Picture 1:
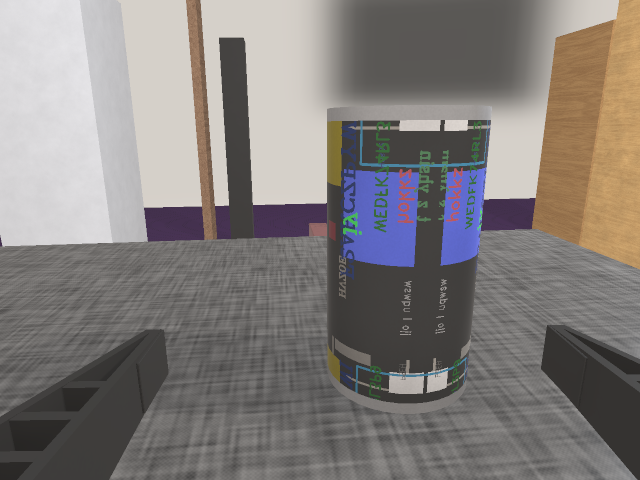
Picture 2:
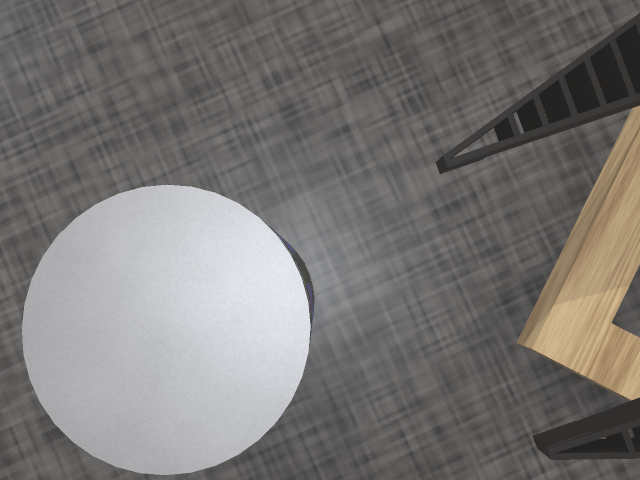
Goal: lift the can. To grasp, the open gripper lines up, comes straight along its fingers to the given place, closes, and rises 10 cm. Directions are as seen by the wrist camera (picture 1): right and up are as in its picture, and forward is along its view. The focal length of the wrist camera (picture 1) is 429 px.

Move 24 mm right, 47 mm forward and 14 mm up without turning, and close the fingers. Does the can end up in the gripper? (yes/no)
no

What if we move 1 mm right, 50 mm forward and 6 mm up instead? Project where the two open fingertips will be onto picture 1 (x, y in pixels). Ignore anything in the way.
(218, 299) and (475, 296)

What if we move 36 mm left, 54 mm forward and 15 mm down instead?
(122, 353) and (373, 350)
